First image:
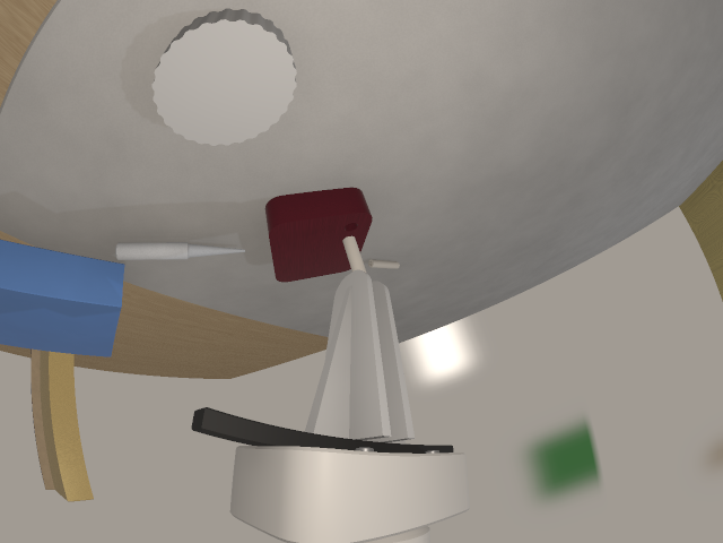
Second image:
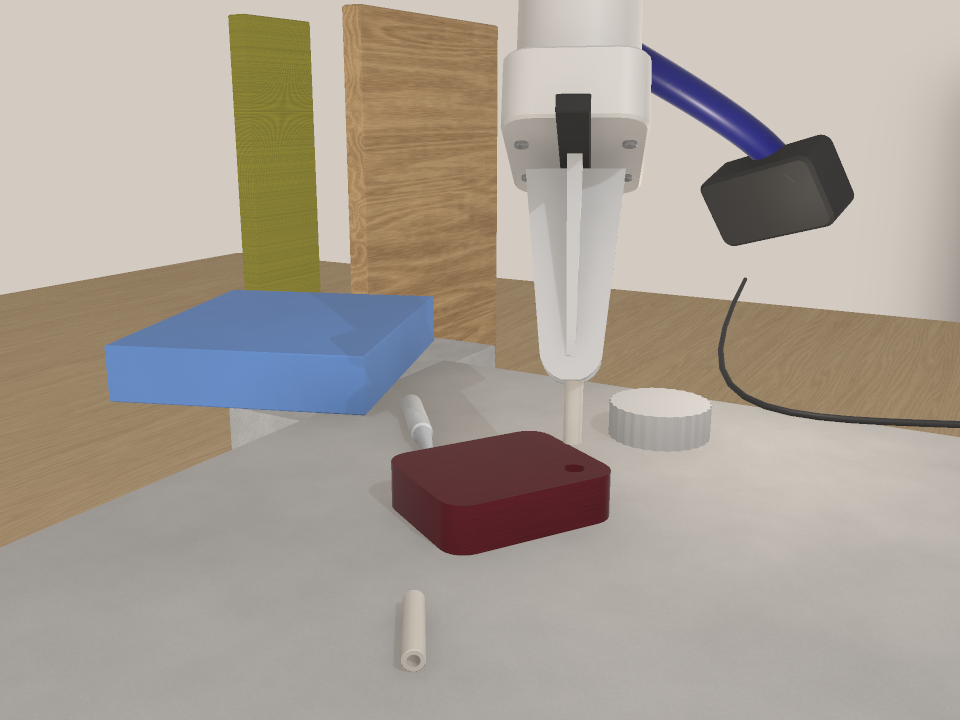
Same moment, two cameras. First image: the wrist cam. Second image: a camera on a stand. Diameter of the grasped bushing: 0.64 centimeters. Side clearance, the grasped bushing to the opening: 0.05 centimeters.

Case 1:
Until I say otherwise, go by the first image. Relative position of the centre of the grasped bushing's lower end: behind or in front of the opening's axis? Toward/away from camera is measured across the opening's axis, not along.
In front

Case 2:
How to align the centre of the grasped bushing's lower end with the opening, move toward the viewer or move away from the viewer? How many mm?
Away, 2.5 mm

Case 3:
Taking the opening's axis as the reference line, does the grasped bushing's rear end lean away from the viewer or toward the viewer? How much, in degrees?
0°

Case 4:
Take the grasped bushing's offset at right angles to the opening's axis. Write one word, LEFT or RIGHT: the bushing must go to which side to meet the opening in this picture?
RIGHT

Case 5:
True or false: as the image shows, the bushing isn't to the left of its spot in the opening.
False

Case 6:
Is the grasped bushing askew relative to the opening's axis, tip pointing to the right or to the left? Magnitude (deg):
0°
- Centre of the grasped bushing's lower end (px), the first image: [348, 239]
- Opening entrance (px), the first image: [351, 227]
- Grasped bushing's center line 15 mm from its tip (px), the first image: [357, 265]
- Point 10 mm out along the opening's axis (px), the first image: [356, 243]
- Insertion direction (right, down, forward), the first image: [-0.28, -0.87, 0.39]
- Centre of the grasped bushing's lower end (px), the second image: [572, 441]
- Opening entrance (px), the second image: [574, 468]
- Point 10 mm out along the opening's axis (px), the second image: [575, 441]
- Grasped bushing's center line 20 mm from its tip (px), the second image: [573, 387]
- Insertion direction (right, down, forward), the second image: [0.00, 0.97, 0.24]
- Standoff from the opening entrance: 8.3 mm
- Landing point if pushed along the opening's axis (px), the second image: [571, 464]
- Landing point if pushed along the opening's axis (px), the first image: [344, 226]

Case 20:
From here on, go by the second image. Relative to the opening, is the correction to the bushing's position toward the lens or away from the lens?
Toward the lens

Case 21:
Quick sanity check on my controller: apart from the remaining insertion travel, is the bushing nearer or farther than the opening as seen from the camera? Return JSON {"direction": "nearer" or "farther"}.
{"direction": "farther"}
